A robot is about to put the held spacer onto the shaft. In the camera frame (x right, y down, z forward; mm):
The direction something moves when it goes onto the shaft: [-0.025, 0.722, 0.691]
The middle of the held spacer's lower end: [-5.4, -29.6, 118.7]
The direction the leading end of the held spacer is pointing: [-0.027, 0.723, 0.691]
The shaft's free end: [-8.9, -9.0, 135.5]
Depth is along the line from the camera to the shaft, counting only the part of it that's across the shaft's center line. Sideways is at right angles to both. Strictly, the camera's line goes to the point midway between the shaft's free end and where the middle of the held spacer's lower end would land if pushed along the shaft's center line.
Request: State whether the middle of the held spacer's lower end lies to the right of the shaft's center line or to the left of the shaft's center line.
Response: Right
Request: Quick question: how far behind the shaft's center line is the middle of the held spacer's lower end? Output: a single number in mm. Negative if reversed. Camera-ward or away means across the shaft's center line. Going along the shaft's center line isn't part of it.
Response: 2.0
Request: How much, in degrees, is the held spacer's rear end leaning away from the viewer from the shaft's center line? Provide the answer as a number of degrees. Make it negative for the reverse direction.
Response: 0
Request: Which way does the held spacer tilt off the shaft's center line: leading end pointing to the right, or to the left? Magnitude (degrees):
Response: 0 degrees
